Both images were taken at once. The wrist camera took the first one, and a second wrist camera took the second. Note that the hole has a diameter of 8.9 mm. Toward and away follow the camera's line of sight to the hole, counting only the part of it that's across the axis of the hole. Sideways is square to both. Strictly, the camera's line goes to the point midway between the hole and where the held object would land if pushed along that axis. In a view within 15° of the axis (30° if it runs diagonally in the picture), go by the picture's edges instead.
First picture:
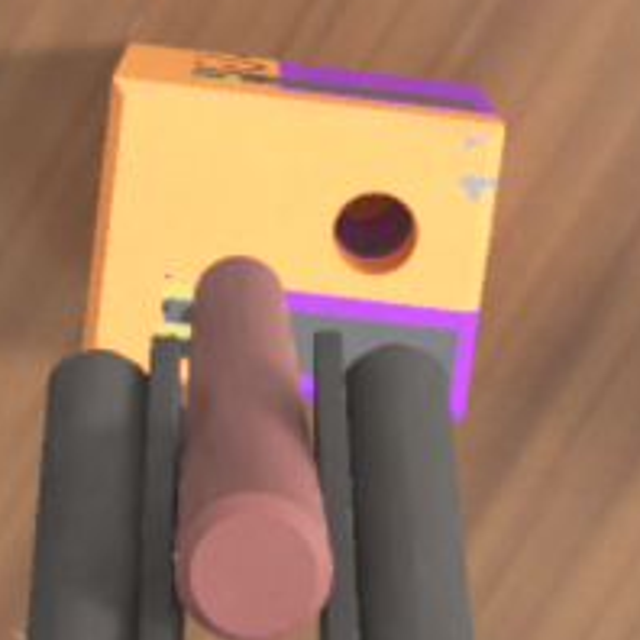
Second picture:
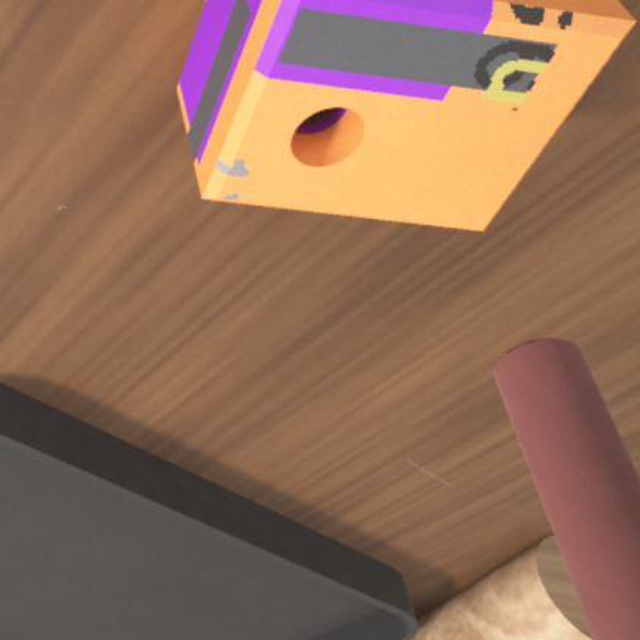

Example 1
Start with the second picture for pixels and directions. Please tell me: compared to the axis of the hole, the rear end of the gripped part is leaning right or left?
left

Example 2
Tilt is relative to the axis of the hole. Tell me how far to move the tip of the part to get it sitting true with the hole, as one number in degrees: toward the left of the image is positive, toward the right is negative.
3°

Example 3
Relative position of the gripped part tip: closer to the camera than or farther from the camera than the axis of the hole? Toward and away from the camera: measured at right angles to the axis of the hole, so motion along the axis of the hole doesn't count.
farther

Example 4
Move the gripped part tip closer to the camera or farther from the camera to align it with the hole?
closer

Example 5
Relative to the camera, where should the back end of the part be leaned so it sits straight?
Toward the camera

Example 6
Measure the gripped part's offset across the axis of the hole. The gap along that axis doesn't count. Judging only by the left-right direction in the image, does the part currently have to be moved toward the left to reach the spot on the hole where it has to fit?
Yes

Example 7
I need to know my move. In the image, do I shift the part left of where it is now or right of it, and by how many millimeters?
Left of it, 9.8 mm
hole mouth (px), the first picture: [375, 233]
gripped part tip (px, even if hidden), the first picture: [238, 299]
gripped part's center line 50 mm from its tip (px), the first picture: [247, 462]
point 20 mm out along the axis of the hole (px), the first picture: [387, 283]
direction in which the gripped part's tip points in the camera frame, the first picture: [0.00, -0.09, 1.00]
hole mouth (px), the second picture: [327, 138]
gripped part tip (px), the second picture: [534, 357]
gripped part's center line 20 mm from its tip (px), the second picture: [610, 539]
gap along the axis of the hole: 33.6 mm
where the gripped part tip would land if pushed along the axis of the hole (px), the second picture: [430, 154]
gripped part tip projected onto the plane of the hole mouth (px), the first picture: [242, 212]

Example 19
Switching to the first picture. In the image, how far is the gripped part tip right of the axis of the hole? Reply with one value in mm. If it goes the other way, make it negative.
-13.7

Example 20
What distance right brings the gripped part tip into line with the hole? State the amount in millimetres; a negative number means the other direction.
13.7

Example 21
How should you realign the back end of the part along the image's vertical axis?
Tilt it down

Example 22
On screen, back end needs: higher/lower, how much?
Lower, 4°
